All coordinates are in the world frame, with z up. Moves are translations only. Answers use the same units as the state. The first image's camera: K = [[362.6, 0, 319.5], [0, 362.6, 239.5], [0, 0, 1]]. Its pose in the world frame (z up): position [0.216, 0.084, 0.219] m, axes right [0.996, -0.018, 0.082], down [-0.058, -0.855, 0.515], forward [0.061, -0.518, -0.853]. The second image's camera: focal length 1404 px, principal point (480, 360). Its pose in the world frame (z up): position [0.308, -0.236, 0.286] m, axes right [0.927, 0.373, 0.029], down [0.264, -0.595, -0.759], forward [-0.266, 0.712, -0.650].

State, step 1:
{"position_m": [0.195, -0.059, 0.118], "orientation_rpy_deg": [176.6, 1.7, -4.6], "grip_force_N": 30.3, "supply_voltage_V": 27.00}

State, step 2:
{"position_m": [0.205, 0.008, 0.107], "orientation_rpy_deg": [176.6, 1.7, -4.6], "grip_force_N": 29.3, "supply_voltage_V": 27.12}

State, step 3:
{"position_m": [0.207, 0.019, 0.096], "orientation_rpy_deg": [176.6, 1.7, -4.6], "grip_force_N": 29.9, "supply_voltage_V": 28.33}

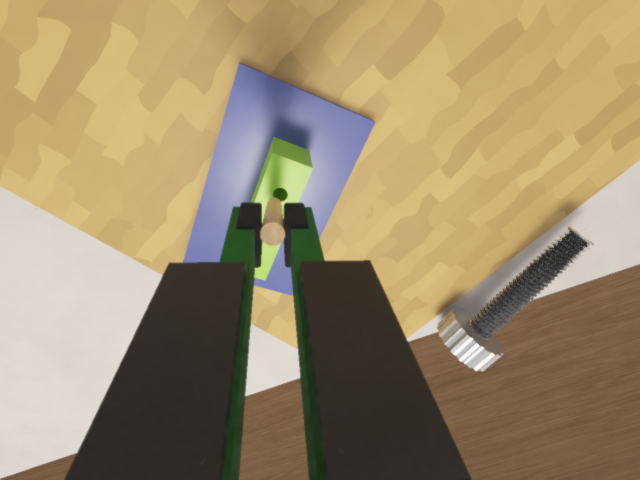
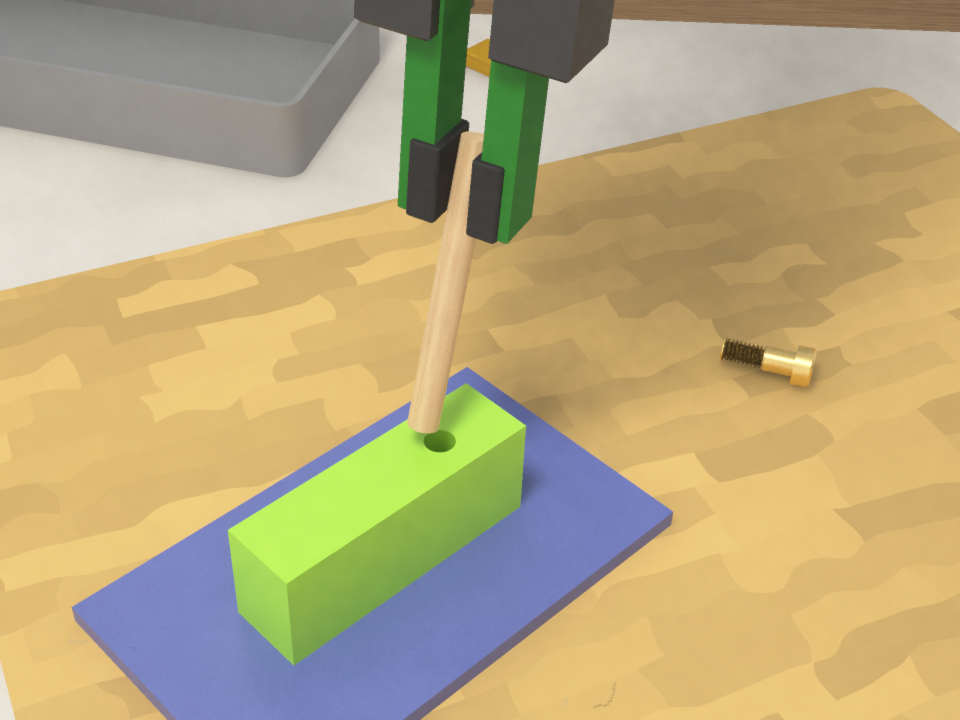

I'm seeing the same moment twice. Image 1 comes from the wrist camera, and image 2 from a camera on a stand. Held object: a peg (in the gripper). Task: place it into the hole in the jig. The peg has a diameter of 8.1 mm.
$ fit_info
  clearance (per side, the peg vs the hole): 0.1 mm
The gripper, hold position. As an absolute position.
[0.207, 0.019, 0.096]

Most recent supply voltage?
28.33 V

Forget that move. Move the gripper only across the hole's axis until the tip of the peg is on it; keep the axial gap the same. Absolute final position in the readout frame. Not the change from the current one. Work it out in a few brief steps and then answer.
Now at [0.207, 0.019, 0.096]
Move by [0.003, 0.003, 0.000]
x: 0.207 + 0.003 = 0.210
y: 0.019 + 0.003 = 0.022
z: 0.096 + 0.000 = 0.096
So: [0.210, 0.022, 0.096]
